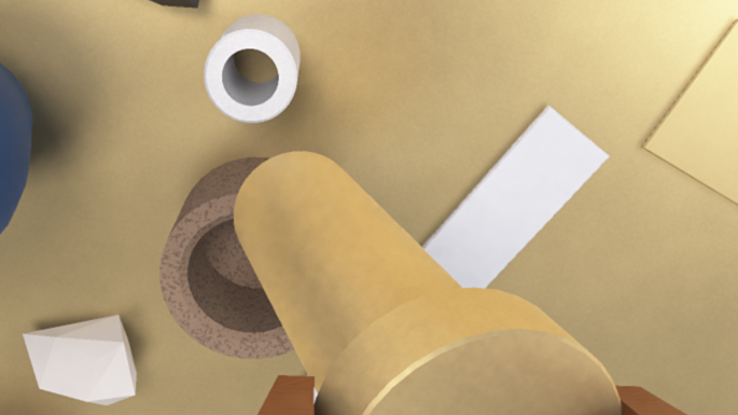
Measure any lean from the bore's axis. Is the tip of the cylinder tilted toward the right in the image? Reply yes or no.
no
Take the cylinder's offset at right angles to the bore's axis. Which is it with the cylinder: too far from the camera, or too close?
Too close to the camera, 25.7 mm.
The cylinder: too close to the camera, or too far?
Too close
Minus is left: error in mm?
8.5 mm
